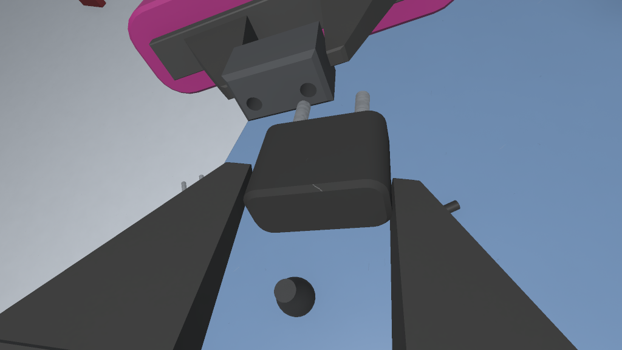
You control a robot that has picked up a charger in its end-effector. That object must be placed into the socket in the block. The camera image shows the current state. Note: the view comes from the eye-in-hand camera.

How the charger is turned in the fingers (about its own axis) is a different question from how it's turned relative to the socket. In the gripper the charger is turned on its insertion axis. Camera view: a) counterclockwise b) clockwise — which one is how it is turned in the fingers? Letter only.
a
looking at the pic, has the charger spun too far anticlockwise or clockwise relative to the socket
clockwise
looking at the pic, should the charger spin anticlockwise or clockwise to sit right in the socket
anticlockwise
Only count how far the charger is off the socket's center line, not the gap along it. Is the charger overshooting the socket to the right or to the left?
right
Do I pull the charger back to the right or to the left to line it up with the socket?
left
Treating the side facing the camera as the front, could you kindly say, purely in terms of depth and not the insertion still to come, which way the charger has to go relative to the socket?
Toward the back
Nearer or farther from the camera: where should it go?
farther
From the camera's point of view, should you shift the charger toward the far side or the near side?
The far side
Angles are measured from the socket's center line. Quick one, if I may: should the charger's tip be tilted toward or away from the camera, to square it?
Toward
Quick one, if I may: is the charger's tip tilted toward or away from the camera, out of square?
Away
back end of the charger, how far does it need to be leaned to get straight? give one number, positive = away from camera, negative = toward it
+2°
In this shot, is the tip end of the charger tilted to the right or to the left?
It's tilted to the right.
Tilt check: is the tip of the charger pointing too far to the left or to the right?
right
